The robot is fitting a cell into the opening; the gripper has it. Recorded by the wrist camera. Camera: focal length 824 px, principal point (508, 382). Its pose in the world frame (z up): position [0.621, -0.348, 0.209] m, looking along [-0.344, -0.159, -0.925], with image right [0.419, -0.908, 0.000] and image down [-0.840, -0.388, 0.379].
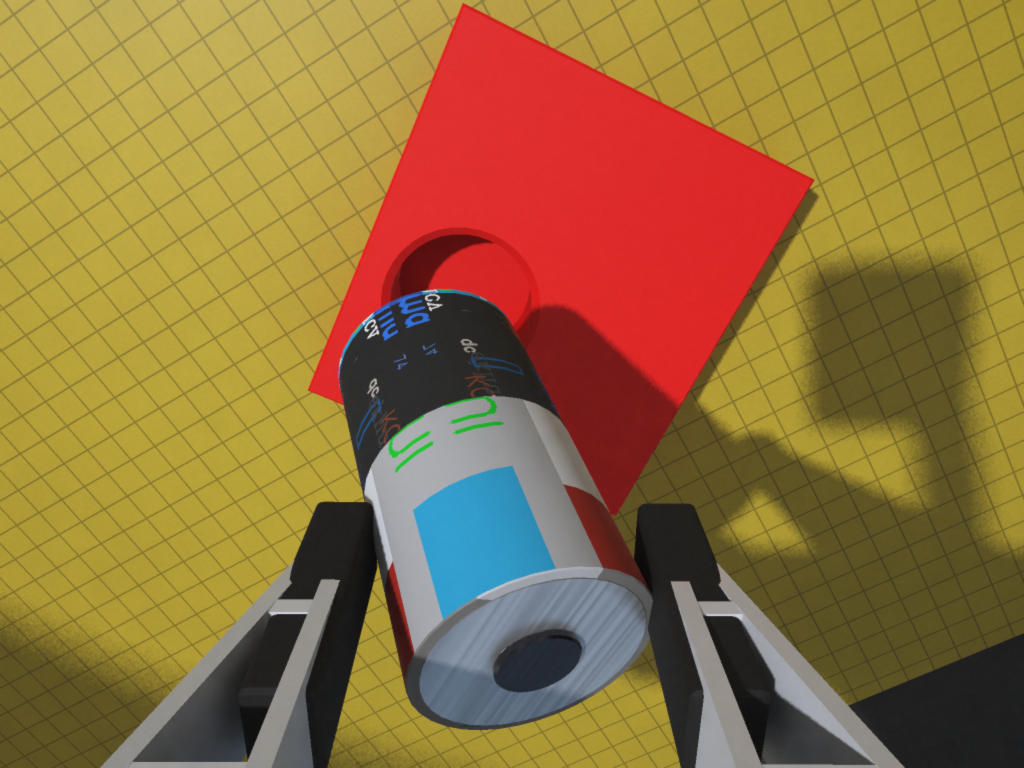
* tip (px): (430, 366)
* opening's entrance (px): (460, 306)
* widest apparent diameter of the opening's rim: 143 px
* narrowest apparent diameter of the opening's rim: 135 px
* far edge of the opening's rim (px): (446, 371)
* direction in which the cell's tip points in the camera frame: [-0.29, -0.61, 0.74]
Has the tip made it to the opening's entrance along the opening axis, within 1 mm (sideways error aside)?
no
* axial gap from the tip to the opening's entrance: 48 mm
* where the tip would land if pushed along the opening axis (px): (448, 292)
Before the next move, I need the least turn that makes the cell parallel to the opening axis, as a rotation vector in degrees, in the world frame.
[-22, 8, 0]
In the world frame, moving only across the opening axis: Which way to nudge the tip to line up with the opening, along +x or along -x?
-x
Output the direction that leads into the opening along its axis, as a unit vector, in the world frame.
[0.00, 0.00, -1.00]
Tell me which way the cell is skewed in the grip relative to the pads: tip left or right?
left
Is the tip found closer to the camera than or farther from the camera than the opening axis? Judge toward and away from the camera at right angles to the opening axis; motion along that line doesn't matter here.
closer
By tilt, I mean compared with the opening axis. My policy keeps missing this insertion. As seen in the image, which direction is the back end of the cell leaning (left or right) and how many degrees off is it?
Right, 19.9 degrees
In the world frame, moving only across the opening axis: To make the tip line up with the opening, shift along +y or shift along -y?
-y
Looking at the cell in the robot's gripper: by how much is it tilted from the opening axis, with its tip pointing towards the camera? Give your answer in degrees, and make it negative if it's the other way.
13.2
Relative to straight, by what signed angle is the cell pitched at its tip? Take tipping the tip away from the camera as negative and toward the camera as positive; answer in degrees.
+13.2°
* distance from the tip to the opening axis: 4 mm
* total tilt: 23.8 deg
